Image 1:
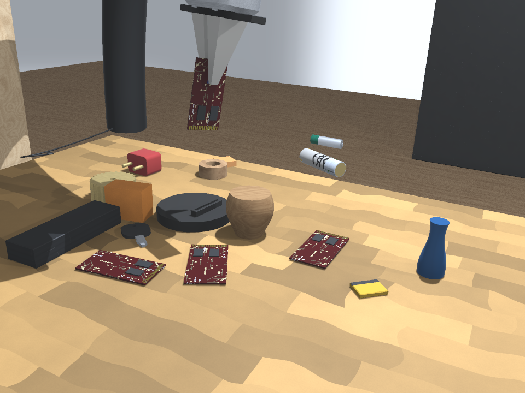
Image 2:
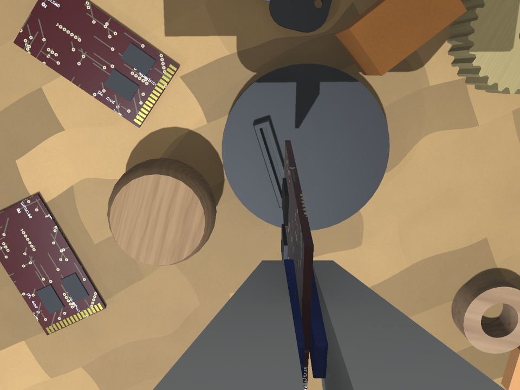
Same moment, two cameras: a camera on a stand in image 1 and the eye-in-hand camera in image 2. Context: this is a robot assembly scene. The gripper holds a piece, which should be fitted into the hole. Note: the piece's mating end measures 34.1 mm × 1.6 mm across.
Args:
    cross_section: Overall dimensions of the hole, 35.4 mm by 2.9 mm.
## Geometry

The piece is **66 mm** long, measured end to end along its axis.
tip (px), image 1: [202, 129]
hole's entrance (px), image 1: [206, 204]
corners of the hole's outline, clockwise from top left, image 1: [193, 209], [216, 199], [218, 199], [196, 210]
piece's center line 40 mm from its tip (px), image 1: [208, 87]
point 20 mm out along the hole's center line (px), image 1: [206, 186]
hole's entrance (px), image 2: [274, 165]
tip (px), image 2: [286, 195]
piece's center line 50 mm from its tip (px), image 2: [298, 283]
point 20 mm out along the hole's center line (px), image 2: [277, 173]
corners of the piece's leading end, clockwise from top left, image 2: [284, 140], [290, 140], [287, 245], [282, 245]
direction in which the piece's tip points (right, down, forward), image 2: [0.00, -0.37, 0.93]
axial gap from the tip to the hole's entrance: 79 mm
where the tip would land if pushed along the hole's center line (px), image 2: [271, 154]
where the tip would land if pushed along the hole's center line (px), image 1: [203, 206]

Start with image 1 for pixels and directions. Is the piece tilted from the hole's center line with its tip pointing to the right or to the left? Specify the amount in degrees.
left, 8°

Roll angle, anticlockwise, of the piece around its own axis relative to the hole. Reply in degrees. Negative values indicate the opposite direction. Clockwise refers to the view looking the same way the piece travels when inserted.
-18

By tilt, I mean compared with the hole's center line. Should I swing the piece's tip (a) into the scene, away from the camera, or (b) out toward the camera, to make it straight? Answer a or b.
a

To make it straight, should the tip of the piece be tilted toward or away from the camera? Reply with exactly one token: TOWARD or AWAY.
AWAY

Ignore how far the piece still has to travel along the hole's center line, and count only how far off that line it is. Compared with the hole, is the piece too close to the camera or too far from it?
Too close

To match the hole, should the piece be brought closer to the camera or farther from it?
Farther

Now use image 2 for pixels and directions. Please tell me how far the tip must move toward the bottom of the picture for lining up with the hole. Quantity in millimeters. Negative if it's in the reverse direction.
5
